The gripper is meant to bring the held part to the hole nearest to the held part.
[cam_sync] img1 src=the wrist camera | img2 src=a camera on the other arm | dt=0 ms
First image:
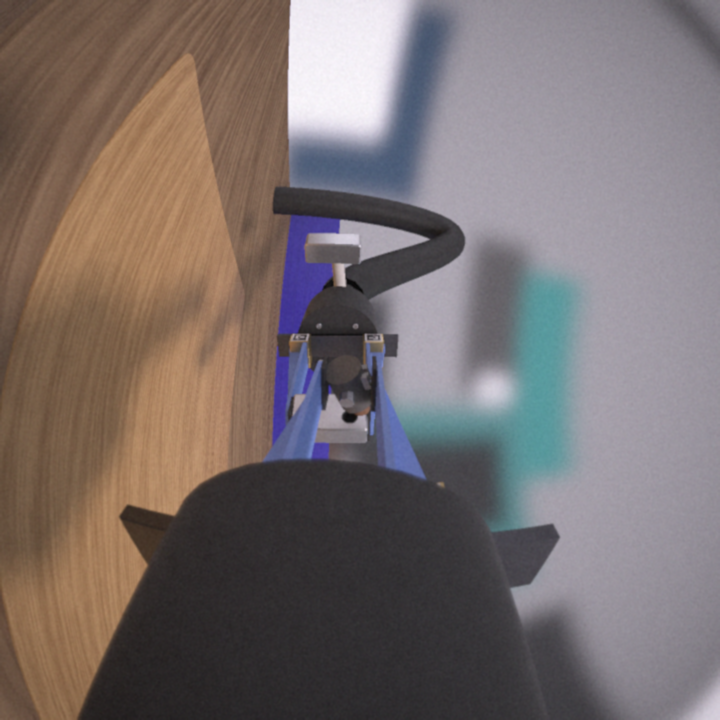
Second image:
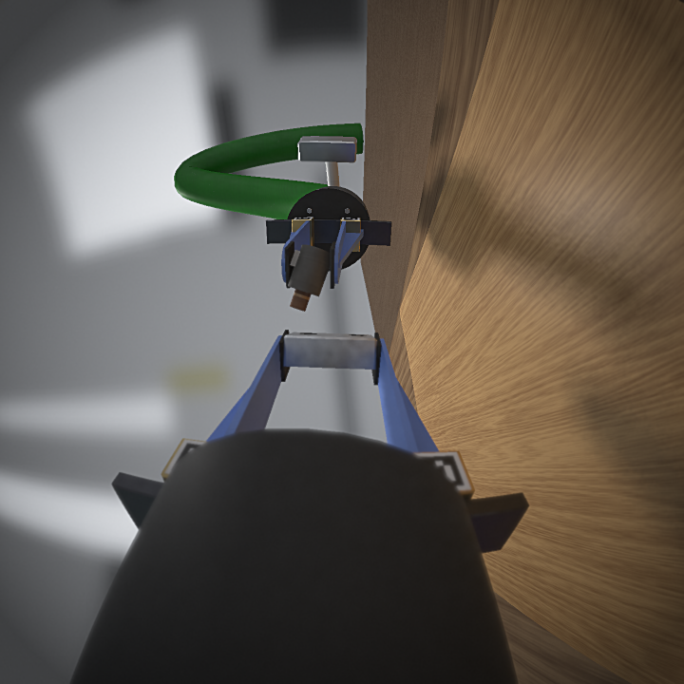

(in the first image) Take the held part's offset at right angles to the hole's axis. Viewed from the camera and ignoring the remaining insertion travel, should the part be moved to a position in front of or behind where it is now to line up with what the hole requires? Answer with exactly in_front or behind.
behind
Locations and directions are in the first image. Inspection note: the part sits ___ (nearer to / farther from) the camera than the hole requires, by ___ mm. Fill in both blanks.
Nearer to, 4.2 mm
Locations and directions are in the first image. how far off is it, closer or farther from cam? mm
closer, 4.2 mm
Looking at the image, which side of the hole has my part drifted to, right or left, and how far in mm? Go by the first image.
Right, 7.4 mm
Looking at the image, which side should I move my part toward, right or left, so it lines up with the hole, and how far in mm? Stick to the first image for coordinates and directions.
Left, 7.4 mm
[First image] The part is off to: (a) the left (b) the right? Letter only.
b
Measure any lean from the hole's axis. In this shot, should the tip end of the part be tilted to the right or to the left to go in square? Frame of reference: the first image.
It should be tilted to the left.
